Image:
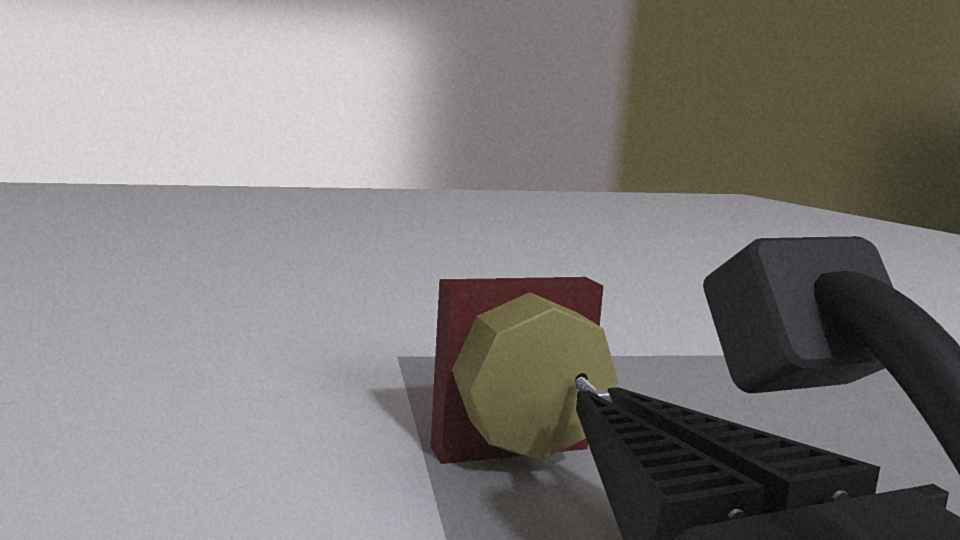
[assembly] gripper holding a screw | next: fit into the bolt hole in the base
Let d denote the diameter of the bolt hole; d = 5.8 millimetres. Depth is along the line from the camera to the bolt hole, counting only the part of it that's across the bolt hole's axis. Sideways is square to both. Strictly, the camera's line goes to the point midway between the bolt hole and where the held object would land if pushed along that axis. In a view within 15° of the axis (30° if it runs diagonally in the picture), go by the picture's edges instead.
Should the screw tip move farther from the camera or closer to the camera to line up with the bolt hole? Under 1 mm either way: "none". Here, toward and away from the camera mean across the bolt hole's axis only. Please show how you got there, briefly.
Tip at (580, 382), bolt hole at (581, 379)
Gap along the axis ≈ 4.8 mm
Pushed straight in, it lands at (575, 378)
Its miss has a component of 5.6 px closer to the camera
Scale that way ≈ 2.07 px/mm
Offset = 5.6 / 2.07 = 2.7 mm
So: Farther

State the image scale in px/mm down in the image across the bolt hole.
2.5

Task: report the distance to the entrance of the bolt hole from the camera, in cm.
31.7 cm

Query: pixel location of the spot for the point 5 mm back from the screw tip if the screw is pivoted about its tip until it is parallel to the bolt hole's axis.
(586, 387)

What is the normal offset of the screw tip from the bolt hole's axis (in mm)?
3.0 mm
